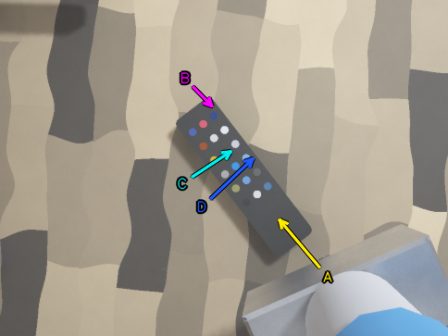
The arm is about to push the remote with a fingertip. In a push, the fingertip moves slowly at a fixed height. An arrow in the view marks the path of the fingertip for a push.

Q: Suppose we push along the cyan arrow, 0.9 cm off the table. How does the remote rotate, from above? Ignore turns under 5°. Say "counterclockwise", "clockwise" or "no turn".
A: clockwise
